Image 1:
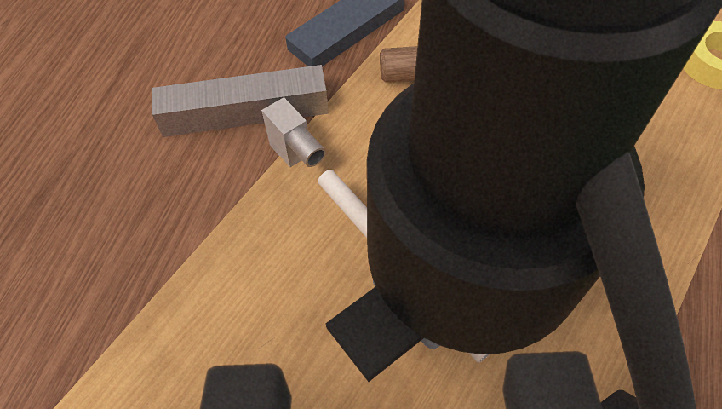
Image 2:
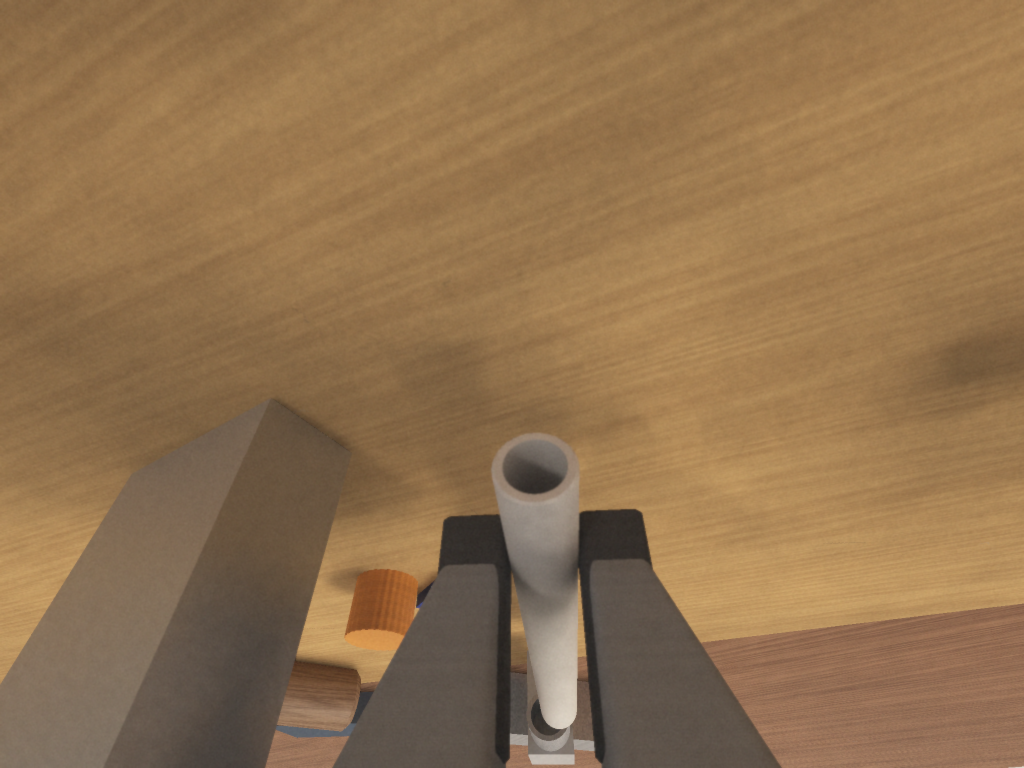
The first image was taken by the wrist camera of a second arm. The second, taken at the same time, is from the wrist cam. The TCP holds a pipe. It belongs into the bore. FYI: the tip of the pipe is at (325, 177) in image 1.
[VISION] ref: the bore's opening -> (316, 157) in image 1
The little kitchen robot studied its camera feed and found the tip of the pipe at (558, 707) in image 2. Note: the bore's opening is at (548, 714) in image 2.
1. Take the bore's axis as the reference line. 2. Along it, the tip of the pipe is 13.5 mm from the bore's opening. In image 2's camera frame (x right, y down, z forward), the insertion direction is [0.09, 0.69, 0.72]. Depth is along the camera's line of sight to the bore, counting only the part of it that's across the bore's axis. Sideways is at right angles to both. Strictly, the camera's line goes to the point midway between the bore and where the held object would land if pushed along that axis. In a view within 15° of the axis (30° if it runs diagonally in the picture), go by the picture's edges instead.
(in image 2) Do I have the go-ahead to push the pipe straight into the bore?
Not yet. Move the pipe 3.5 mm left and 0.9 mm up in the image. Then push it straight in.
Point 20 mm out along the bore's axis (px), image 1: (338, 182)
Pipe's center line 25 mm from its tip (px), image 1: (355, 210)
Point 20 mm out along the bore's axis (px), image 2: (545, 698)
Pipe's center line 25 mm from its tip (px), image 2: (556, 683)
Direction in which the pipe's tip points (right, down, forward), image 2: [0.09, 0.69, 0.71]
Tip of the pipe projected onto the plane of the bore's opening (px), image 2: (559, 718)
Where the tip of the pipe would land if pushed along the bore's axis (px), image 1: (310, 160)
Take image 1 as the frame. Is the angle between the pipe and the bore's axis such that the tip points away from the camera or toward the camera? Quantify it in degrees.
0 degrees
